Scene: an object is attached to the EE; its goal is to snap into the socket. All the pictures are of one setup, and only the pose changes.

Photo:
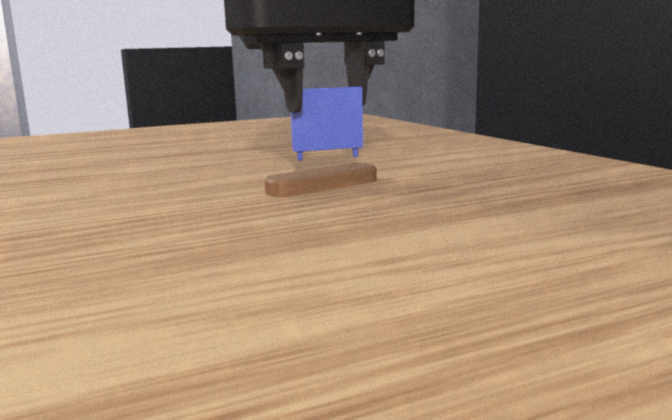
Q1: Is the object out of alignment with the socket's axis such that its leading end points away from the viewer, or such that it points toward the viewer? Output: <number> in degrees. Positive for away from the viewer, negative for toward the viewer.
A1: -0.1
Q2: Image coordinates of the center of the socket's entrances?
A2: (328, 169)
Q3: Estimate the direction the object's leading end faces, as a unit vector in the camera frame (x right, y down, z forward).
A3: [0.03, 0.97, 0.25]

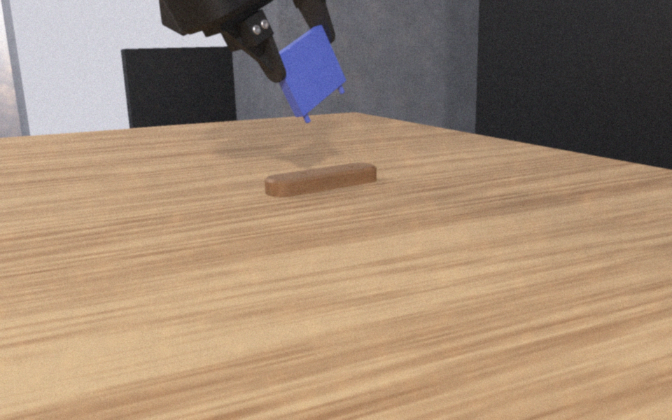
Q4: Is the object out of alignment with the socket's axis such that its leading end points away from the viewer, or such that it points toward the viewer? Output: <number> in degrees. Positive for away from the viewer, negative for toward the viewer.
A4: 13.3
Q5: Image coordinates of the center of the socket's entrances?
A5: (328, 169)
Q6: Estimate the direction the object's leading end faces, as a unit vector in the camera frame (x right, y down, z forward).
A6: [0.40, 0.80, 0.44]

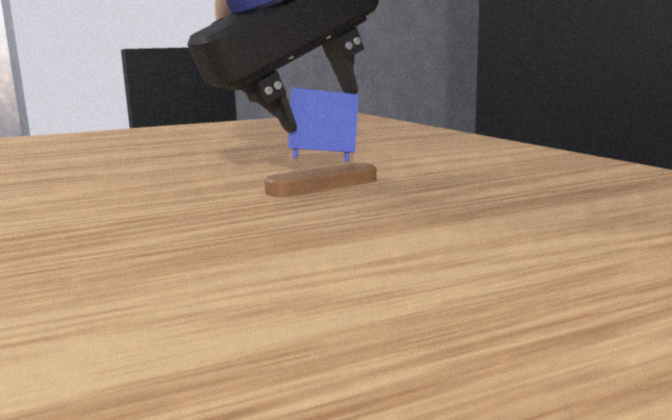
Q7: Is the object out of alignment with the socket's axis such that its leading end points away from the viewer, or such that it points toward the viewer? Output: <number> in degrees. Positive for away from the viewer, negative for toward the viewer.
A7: -10.0
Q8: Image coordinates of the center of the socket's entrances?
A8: (328, 169)
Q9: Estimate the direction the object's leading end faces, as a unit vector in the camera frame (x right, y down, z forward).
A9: [-0.06, 1.00, 0.08]

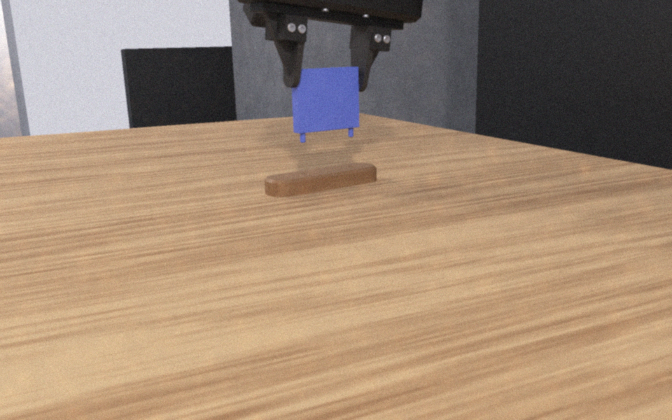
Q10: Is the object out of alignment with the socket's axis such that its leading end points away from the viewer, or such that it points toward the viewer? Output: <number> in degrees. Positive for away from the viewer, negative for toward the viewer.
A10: 0.0
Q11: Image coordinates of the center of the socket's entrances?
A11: (328, 169)
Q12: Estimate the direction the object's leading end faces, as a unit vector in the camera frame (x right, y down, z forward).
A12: [0.03, 0.97, 0.25]

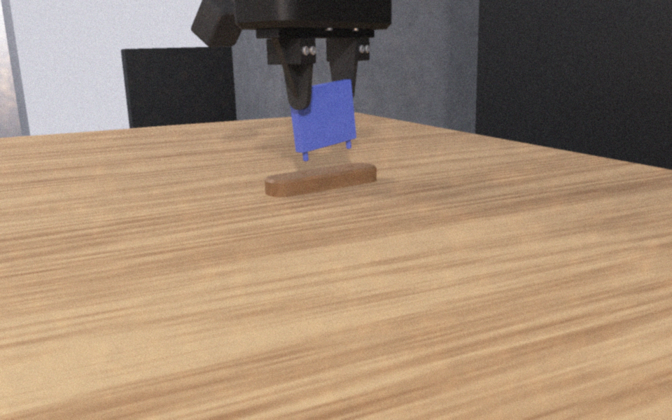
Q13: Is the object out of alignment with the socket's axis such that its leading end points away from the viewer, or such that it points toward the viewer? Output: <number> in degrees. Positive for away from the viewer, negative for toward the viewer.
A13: 2.9
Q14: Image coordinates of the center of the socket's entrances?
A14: (328, 169)
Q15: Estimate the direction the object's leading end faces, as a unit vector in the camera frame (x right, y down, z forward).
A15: [0.10, 0.95, 0.30]

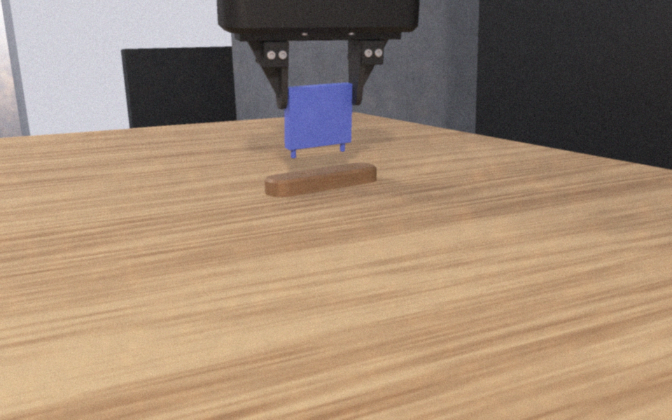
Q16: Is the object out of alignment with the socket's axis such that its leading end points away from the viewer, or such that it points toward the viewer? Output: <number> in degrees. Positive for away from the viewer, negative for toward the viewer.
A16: 5.8
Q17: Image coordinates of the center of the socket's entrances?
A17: (328, 169)
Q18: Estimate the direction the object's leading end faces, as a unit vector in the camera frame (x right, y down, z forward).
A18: [-0.02, 0.94, 0.35]

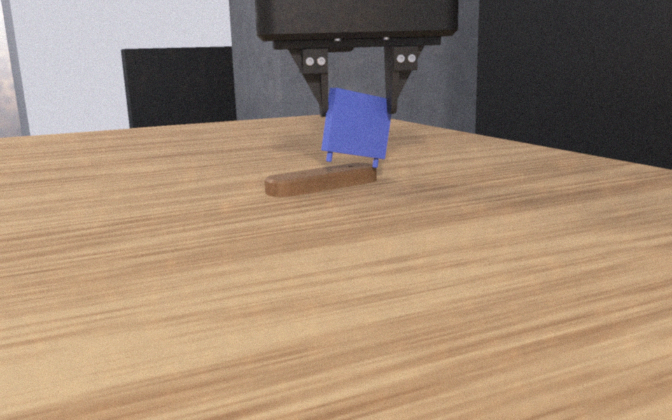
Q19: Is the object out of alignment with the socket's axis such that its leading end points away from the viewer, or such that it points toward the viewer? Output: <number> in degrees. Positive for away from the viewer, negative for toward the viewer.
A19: -9.3
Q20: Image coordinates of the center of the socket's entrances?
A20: (328, 169)
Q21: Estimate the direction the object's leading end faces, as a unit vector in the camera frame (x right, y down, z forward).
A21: [-0.14, 0.99, 0.09]

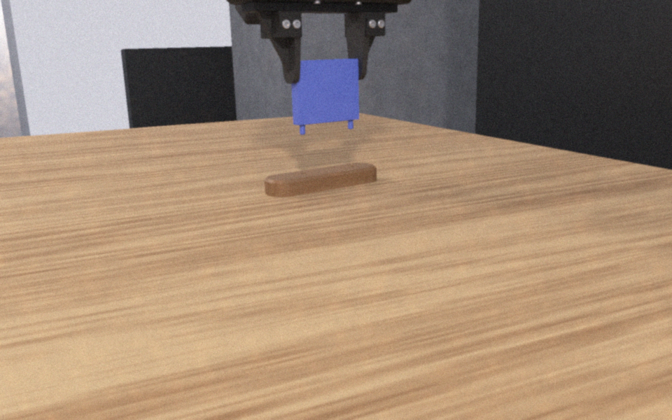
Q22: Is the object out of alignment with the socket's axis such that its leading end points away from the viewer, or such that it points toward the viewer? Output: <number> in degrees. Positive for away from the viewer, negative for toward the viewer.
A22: 0.0
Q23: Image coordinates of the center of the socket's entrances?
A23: (328, 169)
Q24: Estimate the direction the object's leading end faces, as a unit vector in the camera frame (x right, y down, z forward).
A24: [0.03, 0.97, 0.25]
